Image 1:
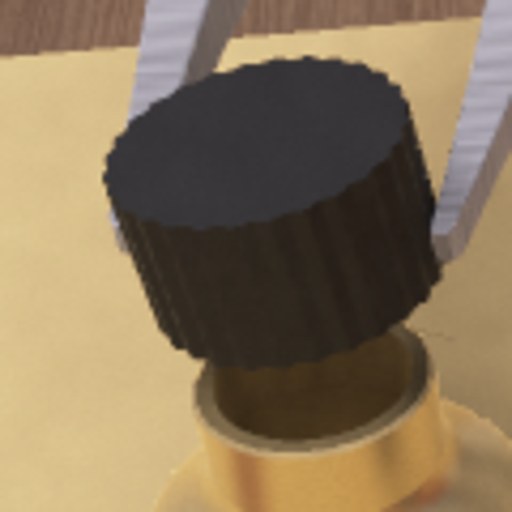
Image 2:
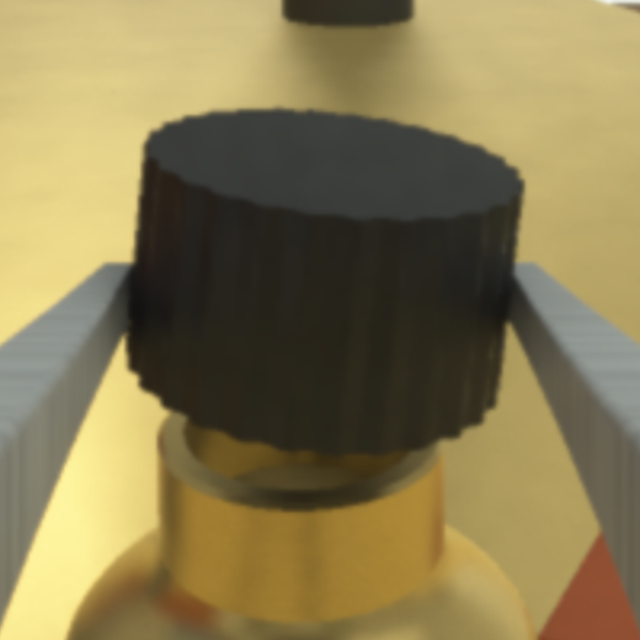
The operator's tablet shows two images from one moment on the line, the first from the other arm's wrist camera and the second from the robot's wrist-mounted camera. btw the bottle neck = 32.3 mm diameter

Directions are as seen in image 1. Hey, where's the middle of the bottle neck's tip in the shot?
(313, 377)
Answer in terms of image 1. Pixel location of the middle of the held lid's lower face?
(302, 277)
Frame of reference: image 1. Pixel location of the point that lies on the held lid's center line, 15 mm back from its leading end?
(271, 184)
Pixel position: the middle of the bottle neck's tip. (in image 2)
(301, 426)
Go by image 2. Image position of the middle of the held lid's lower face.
(312, 359)
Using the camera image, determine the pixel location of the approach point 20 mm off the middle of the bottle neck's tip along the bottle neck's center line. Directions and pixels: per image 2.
(301, 253)
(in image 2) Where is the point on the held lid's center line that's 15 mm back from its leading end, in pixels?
(327, 221)
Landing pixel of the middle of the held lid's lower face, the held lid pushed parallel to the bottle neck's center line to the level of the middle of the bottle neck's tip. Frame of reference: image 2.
(312, 460)
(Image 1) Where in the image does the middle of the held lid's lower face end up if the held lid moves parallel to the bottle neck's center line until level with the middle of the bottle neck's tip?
(315, 342)
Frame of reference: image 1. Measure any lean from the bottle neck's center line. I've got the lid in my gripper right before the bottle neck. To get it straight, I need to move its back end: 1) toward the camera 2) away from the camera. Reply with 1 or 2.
1
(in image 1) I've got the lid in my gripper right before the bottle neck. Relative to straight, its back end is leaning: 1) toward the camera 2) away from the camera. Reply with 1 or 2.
2
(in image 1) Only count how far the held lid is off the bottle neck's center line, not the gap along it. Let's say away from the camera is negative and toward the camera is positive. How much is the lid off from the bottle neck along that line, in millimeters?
-7 mm
